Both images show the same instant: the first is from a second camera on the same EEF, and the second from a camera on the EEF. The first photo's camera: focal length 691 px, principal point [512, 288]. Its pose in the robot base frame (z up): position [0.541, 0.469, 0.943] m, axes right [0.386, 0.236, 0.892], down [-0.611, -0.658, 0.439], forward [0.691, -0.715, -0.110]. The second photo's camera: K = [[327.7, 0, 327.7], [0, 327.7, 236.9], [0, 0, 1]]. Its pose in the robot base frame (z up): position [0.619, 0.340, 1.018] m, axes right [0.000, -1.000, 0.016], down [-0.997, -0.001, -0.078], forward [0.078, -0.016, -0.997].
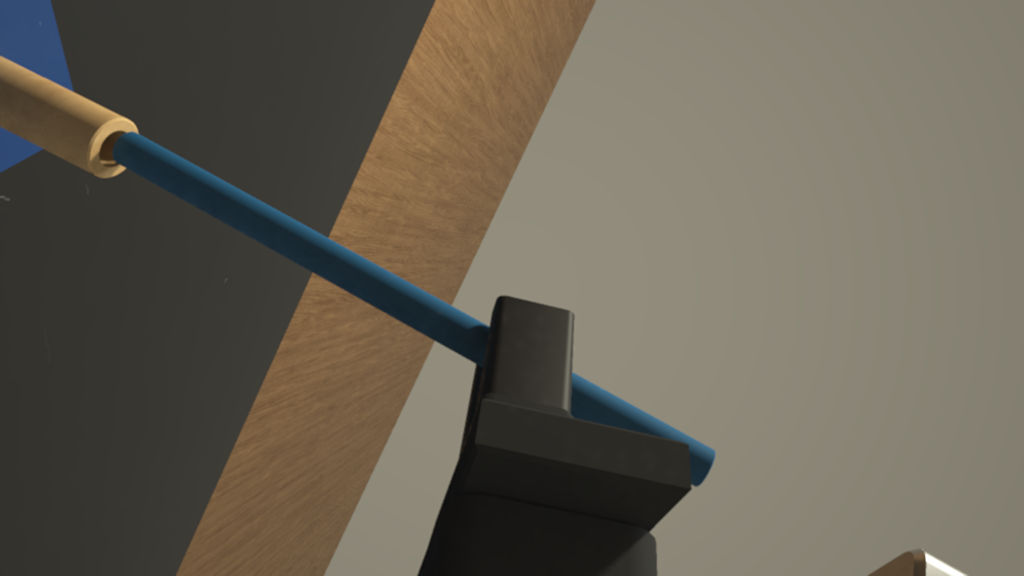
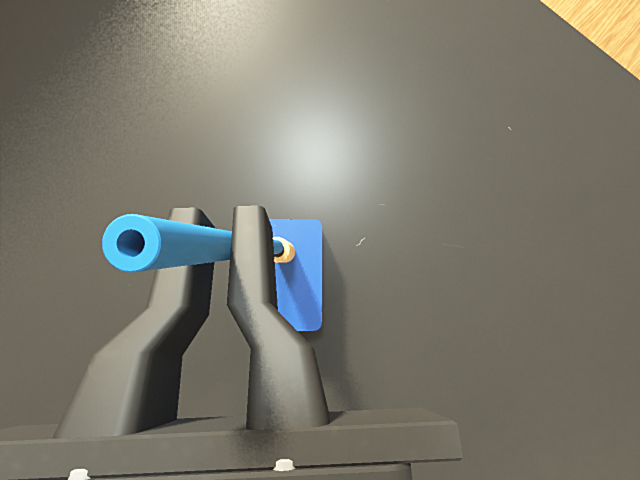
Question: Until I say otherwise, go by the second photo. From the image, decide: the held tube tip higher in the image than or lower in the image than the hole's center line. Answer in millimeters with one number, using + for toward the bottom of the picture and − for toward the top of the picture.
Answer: -1.6
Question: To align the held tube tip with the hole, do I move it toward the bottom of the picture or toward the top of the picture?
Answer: down
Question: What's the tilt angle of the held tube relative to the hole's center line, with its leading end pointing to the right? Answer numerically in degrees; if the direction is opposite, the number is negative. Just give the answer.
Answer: 0
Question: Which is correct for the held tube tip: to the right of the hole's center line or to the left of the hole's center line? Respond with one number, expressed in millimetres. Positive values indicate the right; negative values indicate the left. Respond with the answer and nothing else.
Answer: -0.1
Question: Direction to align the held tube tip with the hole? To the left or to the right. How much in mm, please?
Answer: 0.1 mm right
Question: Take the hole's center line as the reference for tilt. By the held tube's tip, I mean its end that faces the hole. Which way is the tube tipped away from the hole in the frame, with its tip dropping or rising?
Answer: rising
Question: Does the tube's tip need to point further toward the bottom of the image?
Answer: Yes
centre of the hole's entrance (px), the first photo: [115, 149]
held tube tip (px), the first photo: [127, 148]
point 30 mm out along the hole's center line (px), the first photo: [236, 210]
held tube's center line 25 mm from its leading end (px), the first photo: [223, 201]
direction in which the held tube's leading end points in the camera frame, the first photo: [-0.87, -0.47, 0.14]
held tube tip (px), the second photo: [276, 246]
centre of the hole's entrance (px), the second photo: [277, 249]
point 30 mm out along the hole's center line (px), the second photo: [267, 247]
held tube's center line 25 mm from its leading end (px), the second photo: [268, 246]
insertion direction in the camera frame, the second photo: [-0.02, 0.08, 1.00]
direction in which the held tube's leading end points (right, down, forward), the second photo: [-0.02, 0.03, 1.00]
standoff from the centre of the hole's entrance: 1.5 mm
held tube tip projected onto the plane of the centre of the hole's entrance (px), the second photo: [276, 246]
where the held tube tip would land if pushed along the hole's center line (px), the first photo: [121, 145]
